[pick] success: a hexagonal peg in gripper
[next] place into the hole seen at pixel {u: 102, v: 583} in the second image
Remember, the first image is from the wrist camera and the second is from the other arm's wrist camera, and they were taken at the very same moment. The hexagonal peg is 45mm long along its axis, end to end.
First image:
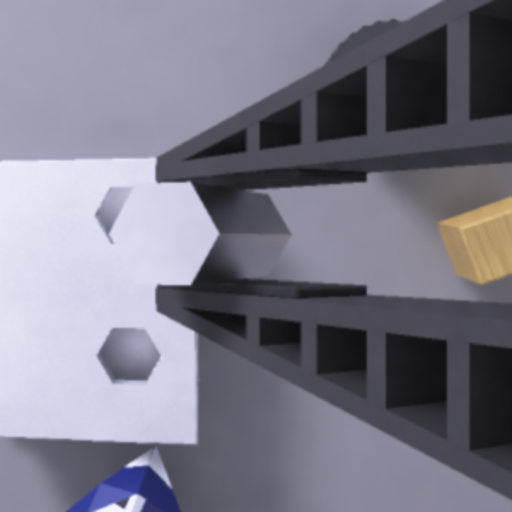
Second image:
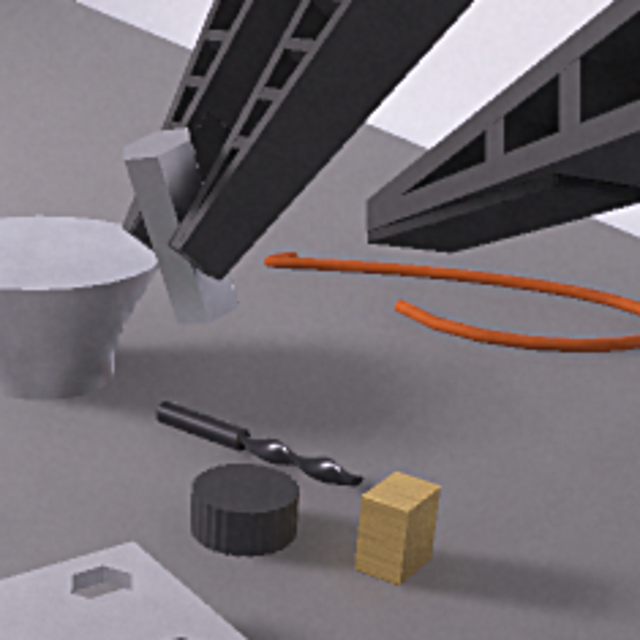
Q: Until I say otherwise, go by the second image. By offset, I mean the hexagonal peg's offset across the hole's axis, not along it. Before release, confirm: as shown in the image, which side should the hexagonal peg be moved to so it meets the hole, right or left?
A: Left
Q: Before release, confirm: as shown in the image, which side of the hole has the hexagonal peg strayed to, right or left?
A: Right
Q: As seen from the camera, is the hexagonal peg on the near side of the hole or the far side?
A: far
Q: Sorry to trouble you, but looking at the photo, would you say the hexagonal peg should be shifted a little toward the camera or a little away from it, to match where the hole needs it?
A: toward
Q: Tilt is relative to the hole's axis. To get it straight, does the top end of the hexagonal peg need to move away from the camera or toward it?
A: Away
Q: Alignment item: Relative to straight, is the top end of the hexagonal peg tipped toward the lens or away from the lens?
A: The top end is tipped 6° toward the lens.
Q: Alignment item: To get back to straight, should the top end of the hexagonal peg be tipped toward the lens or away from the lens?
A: The top end should be tipped 6° away from the lens.
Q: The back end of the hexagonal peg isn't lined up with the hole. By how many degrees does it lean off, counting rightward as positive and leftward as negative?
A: -17°
